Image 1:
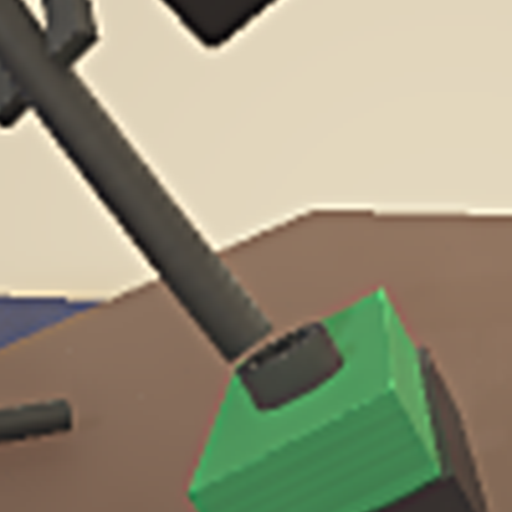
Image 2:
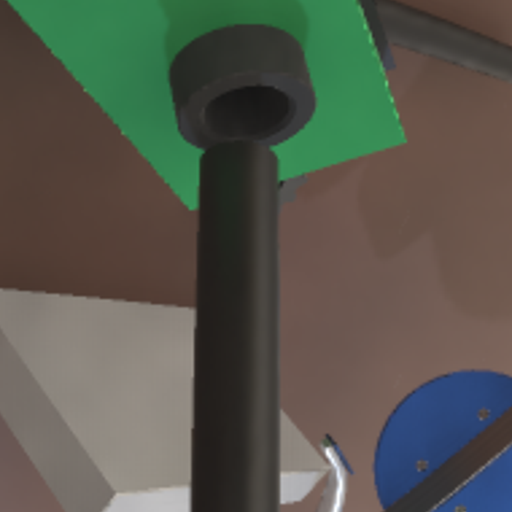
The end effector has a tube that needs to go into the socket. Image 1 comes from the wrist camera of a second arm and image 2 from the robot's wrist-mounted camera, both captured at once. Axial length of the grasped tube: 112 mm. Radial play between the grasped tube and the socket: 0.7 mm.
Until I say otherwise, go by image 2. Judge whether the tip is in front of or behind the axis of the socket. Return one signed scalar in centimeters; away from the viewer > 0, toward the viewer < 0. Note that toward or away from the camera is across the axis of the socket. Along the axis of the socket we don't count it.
0.71
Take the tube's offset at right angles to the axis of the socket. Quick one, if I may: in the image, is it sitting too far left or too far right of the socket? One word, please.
left
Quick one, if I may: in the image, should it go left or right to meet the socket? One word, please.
right
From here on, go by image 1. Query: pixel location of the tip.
(251, 345)
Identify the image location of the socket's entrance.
(279, 347)
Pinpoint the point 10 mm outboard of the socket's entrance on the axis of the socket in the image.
(259, 311)
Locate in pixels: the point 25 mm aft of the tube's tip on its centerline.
(185, 262)
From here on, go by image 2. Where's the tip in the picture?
(239, 162)
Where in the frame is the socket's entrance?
(247, 115)
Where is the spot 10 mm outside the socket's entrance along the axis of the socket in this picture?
(258, 162)
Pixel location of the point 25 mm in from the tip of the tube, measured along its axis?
(237, 288)
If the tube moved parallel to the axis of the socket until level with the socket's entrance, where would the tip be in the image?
(234, 141)
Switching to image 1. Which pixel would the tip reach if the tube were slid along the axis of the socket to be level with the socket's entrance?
(260, 362)
